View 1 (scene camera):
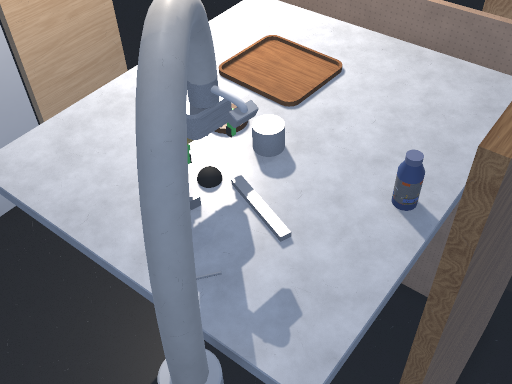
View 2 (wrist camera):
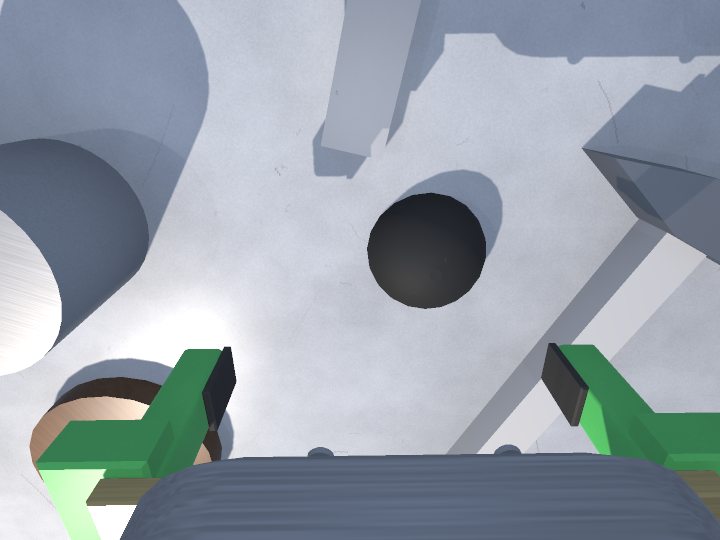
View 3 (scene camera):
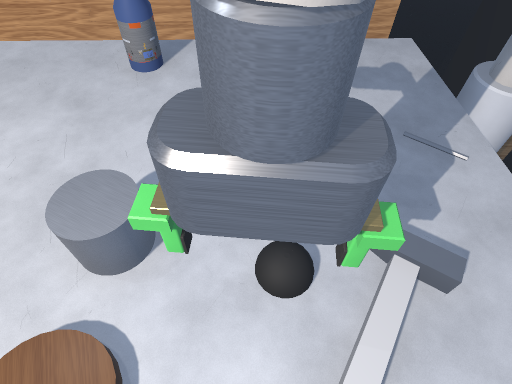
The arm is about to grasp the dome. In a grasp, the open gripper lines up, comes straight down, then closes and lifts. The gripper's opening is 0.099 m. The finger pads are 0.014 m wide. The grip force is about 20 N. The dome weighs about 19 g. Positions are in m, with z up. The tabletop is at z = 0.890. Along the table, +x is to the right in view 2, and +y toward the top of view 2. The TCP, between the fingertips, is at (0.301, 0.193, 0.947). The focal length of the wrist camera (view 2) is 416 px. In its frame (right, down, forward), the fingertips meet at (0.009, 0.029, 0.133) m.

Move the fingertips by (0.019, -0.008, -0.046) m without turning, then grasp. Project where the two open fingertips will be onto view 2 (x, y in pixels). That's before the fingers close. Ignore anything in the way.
(310, 312) and (540, 309)

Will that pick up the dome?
No
